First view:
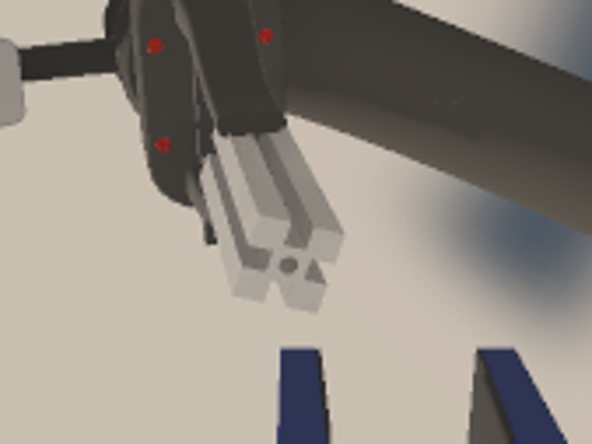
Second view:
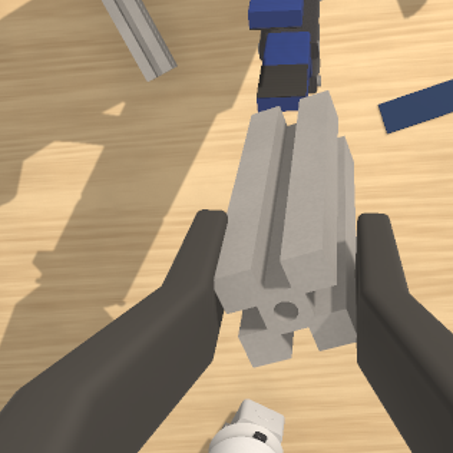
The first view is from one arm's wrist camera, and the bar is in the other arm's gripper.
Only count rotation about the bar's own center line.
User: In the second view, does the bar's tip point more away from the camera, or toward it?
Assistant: Away

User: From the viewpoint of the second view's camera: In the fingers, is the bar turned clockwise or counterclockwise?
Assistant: Counterclockwise

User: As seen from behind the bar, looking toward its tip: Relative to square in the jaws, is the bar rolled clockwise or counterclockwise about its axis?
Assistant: Counterclockwise

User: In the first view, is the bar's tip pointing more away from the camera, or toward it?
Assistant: Toward
